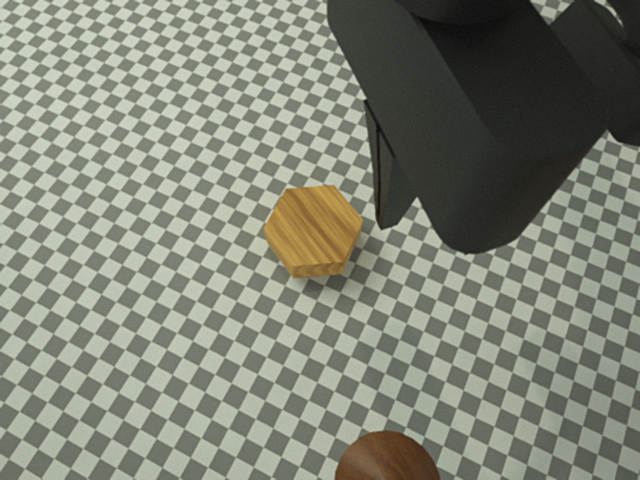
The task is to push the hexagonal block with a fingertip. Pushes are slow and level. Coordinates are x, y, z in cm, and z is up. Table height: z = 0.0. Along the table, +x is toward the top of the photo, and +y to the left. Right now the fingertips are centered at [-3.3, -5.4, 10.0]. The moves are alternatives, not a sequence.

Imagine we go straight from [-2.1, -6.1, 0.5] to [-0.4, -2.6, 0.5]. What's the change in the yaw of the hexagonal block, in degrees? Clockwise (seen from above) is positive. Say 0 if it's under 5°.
0

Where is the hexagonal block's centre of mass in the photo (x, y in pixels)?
[313, 231]

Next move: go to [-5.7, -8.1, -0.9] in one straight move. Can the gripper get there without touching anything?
No.

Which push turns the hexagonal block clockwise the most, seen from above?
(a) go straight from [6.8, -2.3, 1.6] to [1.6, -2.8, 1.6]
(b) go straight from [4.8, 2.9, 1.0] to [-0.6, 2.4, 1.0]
(a)

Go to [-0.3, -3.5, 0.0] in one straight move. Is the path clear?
No.
